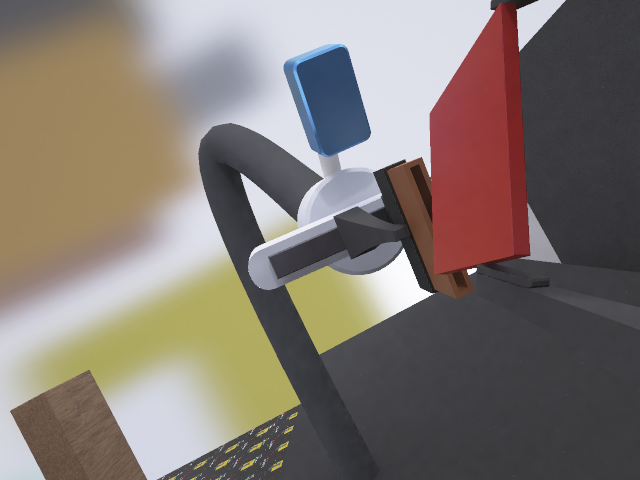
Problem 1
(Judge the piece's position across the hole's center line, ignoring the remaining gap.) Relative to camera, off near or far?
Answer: Near
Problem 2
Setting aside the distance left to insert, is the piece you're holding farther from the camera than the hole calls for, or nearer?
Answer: Nearer
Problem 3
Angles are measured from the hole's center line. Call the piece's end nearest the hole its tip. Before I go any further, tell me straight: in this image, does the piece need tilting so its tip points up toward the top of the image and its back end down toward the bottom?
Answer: Yes
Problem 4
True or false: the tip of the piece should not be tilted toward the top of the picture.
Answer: False
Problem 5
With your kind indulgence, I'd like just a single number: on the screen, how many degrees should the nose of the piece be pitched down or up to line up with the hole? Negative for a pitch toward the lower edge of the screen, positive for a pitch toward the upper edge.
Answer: +10°
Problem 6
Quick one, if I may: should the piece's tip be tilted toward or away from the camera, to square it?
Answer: Toward
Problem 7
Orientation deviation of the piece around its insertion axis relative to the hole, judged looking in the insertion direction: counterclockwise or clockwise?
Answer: clockwise
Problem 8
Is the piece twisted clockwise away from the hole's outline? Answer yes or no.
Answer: Yes
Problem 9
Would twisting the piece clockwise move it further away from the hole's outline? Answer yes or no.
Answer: Yes
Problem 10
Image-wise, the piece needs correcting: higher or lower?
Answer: Lower
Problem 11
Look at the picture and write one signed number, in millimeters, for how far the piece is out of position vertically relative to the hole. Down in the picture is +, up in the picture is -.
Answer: -12 mm
